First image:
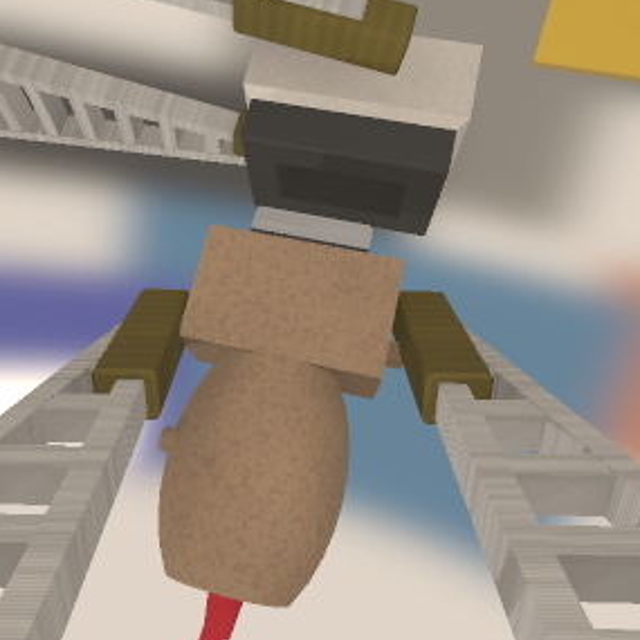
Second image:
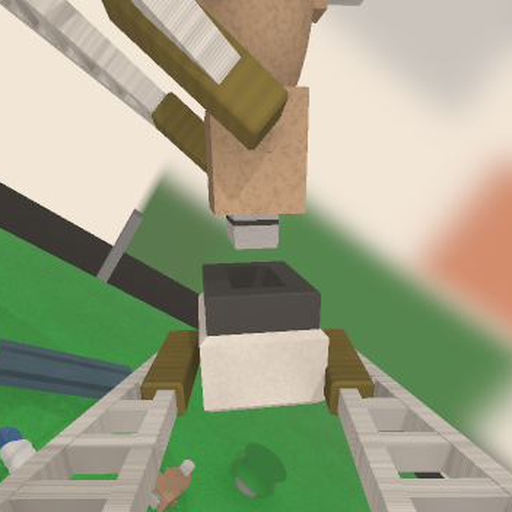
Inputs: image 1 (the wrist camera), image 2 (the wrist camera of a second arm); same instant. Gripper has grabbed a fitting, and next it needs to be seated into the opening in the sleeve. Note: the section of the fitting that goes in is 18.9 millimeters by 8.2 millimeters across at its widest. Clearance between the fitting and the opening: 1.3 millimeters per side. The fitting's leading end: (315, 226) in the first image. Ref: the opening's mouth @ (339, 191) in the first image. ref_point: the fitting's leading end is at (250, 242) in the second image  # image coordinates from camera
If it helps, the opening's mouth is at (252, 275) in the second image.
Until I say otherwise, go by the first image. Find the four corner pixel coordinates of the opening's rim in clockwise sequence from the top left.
(275, 162), (407, 185), (398, 217), (279, 196)

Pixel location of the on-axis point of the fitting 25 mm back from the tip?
(280, 370)

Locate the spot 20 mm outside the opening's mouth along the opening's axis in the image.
(313, 299)

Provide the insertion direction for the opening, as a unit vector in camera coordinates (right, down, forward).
[0.24, -0.93, 0.29]

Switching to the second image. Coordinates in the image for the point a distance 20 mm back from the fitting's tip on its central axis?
(248, 134)

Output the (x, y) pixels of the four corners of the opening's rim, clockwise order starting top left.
(224, 267), (267, 265), (286, 286), (232, 288)

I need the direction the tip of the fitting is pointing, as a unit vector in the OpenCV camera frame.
[0.02, 0.93, 0.37]

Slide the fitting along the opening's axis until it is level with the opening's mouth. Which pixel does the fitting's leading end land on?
(250, 278)

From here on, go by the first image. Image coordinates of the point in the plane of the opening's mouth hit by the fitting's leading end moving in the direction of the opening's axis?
(324, 187)

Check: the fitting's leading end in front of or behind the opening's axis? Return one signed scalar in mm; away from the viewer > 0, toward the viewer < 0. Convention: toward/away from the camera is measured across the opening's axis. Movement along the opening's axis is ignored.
0

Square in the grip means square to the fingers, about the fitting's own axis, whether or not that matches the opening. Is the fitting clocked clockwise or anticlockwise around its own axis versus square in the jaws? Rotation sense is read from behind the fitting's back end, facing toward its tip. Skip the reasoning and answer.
anticlockwise
